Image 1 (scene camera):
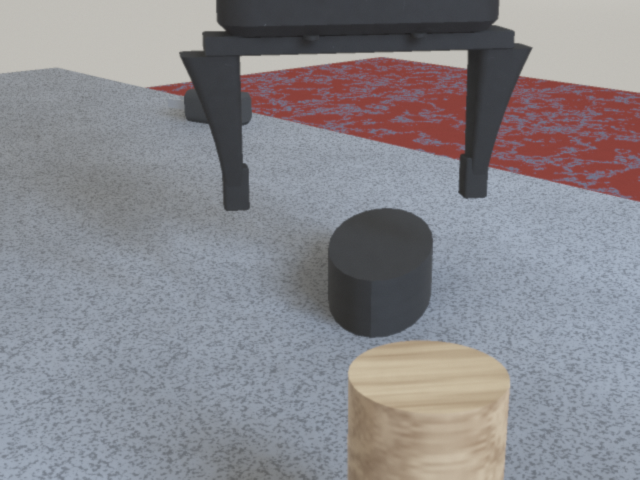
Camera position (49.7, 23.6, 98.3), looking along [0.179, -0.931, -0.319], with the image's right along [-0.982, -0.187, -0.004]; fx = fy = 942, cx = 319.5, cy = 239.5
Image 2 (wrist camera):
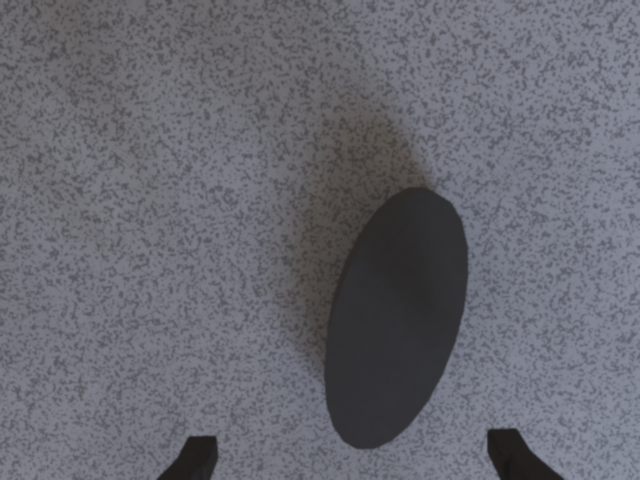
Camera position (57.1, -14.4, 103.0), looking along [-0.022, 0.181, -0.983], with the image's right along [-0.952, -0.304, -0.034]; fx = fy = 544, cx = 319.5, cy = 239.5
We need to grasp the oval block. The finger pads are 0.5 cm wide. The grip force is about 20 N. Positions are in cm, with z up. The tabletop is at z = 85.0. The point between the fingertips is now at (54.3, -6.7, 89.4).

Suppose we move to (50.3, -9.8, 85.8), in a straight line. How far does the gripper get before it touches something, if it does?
About 4.0 cm

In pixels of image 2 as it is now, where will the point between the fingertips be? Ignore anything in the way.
(493, 341)
